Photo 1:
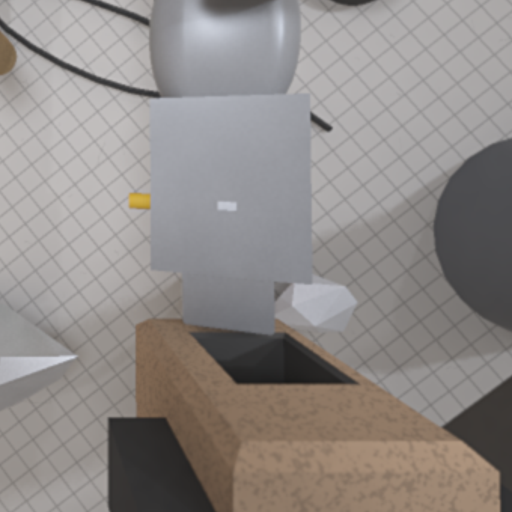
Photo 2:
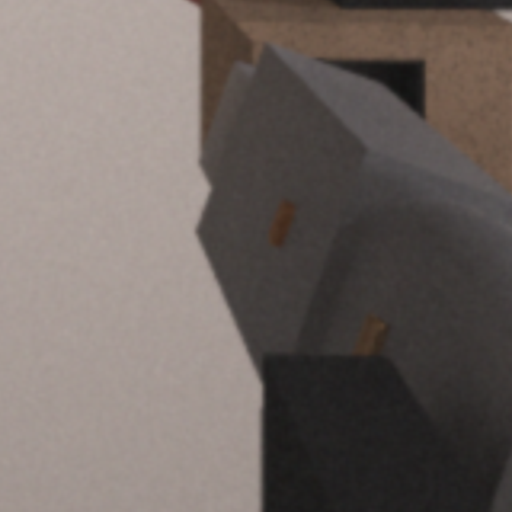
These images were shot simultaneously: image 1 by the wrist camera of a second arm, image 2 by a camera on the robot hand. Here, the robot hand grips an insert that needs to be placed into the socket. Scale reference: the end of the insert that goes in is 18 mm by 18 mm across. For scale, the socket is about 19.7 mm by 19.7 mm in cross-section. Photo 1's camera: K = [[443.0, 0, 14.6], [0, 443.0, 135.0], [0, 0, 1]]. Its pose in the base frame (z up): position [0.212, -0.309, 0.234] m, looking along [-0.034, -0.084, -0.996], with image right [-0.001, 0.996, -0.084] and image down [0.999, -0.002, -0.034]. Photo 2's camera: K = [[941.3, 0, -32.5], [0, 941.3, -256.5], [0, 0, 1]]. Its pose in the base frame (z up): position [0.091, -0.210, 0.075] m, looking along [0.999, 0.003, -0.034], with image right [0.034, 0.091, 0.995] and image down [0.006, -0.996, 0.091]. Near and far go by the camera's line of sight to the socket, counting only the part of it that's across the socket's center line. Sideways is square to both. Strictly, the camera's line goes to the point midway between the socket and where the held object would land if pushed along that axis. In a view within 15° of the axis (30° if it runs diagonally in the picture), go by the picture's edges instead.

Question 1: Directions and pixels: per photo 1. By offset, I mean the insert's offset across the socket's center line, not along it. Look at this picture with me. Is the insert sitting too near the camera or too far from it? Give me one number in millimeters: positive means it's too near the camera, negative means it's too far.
-14.4 mm
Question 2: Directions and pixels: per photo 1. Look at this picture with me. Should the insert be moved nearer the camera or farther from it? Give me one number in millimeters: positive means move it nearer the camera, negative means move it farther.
+14.4 mm
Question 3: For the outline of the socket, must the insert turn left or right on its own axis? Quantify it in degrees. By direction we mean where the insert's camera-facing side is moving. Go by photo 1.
19.7 deg right
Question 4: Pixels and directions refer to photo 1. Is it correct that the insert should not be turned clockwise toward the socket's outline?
Yes
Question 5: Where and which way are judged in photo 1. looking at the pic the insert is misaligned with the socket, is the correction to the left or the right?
to the right
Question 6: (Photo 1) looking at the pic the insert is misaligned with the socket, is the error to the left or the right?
to the left
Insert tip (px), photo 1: [223, 315]
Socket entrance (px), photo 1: [263, 354]
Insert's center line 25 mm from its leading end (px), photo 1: [222, 208]
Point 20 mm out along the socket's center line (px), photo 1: [262, 253]
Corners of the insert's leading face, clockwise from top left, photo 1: [183, 298], [257, 307], [271, 335], [185, 324]
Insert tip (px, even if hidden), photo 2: [265, 127]
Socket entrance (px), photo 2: [360, 123]
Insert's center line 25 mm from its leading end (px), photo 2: [318, 199]
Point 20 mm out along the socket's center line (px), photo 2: [414, 177]
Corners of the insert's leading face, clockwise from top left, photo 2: [235, 61], [331, 97], [296, 193], [200, 157]
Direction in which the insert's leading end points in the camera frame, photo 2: [0.02, 0.00, 1.00]
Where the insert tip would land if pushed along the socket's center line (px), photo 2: [263, 124]
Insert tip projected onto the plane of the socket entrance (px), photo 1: [223, 321]
